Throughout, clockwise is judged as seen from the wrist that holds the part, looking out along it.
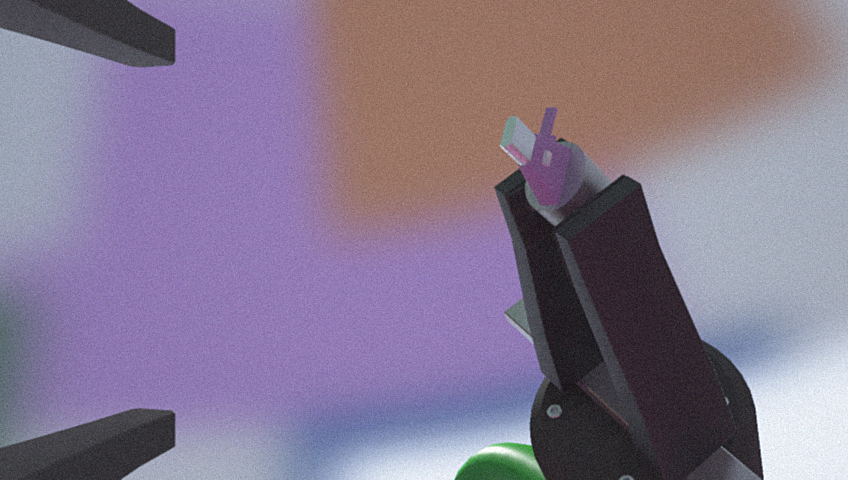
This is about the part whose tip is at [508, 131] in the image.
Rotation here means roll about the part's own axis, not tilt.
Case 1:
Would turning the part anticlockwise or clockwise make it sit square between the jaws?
anticlockwise
